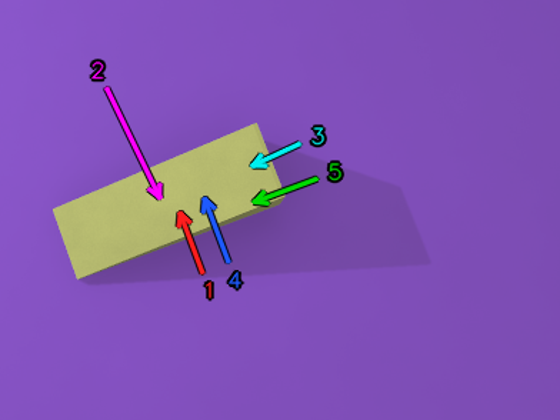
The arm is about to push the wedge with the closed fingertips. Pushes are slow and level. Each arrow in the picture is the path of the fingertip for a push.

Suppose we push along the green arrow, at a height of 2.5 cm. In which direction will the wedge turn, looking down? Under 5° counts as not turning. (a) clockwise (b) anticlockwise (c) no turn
a
